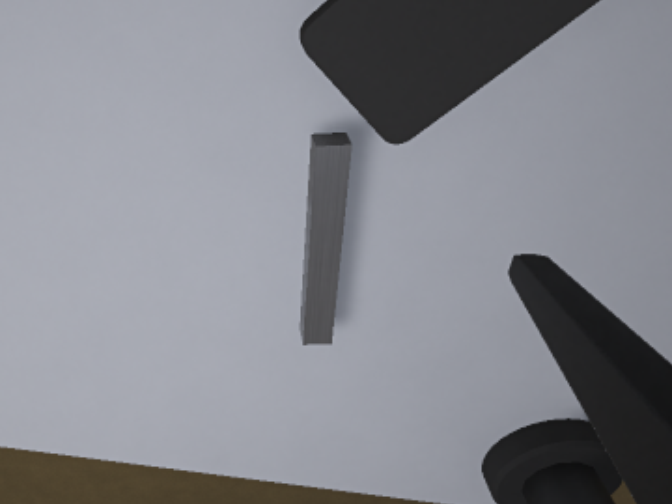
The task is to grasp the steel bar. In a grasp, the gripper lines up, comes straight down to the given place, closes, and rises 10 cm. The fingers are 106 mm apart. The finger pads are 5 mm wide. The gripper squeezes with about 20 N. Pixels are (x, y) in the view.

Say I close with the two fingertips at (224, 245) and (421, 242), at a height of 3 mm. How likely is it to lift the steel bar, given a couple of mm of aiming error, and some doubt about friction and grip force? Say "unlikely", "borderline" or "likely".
likely
